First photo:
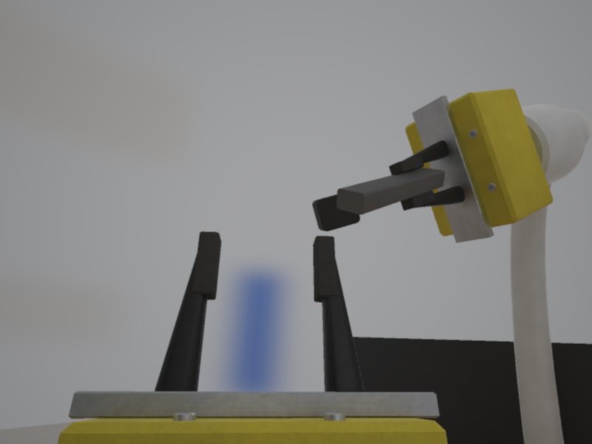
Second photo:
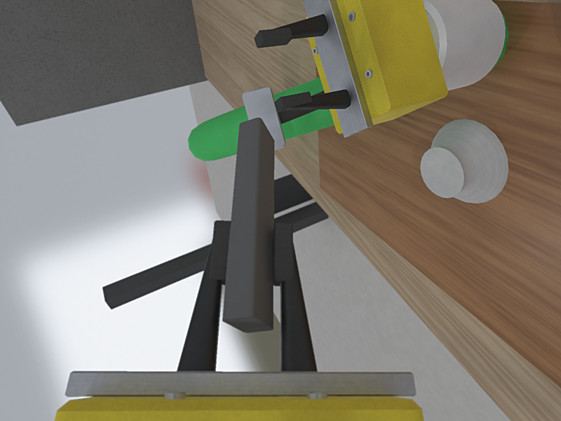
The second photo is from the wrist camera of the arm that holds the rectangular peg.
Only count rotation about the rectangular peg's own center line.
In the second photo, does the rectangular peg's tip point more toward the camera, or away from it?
away
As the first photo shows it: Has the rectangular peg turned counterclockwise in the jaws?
no
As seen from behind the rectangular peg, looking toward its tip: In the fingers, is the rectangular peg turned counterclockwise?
yes
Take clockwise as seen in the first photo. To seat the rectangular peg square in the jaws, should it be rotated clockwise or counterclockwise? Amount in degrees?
27 degrees counterclockwise
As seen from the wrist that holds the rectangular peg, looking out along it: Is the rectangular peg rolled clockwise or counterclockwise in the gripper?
counterclockwise
